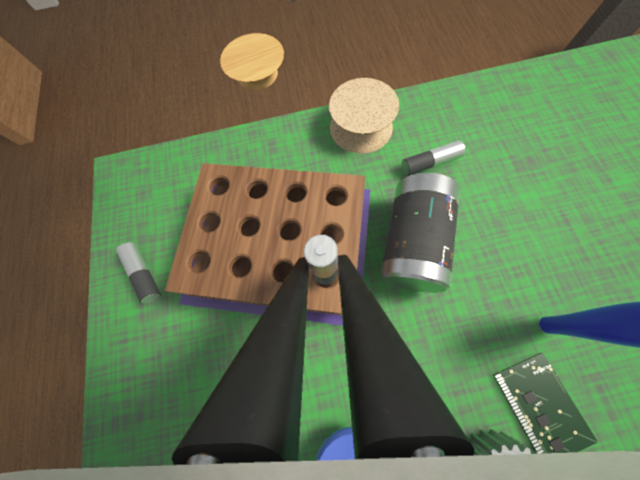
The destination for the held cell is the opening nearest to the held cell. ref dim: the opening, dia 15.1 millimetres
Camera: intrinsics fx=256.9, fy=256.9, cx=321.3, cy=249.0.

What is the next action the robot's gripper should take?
It's lined up and straight, so push it straight in.
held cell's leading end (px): [325, 273]
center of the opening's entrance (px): [326, 275]
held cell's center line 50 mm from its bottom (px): [320, 250]
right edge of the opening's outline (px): [337, 275]
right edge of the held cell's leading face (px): [337, 273]
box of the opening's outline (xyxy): [314, 264, 337, 287]
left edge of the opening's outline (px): [314, 276]
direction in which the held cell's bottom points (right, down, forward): [0.05, 0.28, 0.96]
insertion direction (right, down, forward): [0.06, 0.28, 0.96]
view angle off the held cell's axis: 11 deg
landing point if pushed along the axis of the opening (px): [325, 275]
